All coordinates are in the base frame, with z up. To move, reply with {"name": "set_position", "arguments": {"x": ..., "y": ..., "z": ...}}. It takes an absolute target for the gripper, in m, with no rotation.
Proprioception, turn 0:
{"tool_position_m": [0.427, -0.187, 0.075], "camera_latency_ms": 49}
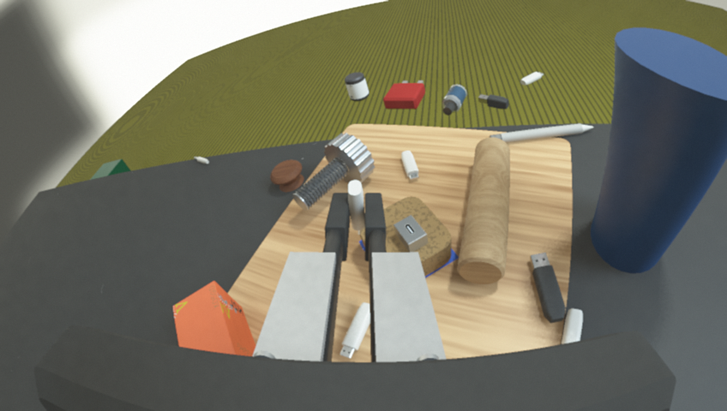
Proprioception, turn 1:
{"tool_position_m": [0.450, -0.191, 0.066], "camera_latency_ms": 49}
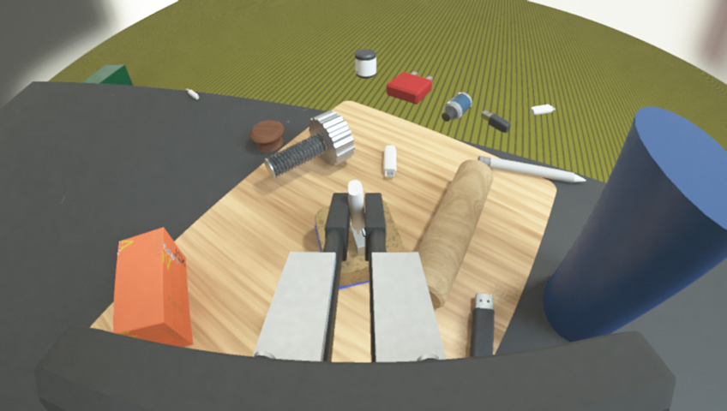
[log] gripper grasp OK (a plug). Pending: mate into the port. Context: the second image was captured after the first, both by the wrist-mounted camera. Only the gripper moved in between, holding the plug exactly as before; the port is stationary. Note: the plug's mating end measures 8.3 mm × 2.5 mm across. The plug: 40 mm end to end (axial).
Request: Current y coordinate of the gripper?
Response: -0.191 m
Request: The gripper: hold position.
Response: {"name": "set_position", "arguments": {"x": 0.450, "y": -0.191, "z": 0.066}}
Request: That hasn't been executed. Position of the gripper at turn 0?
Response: [0.427, -0.187, 0.075]
